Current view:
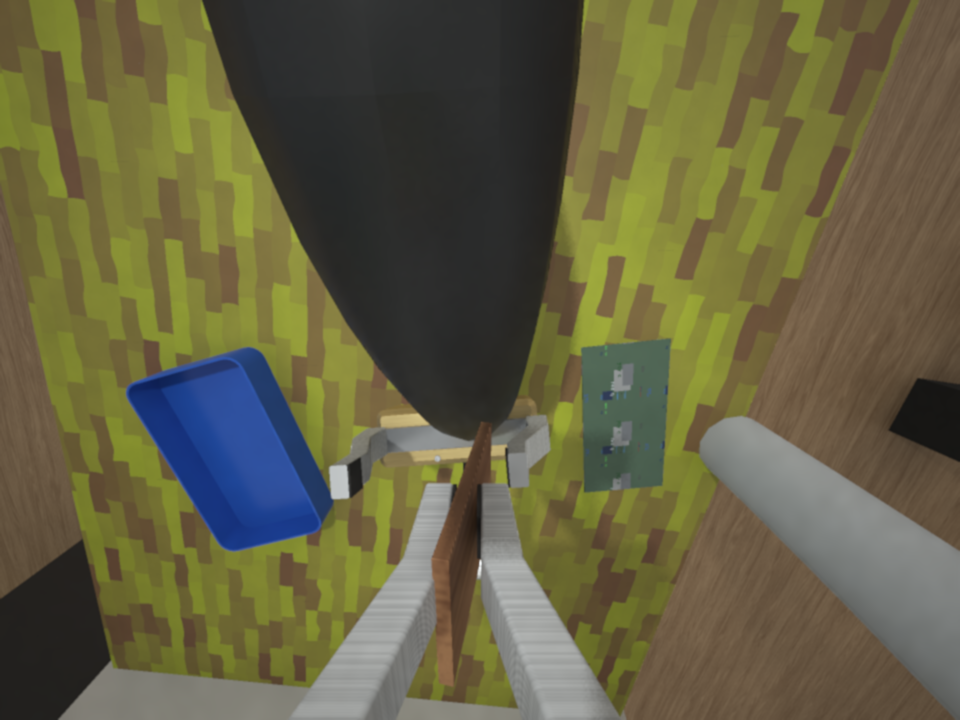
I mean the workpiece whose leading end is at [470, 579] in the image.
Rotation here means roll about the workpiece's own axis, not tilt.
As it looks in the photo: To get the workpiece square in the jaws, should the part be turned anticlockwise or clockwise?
anticlockwise
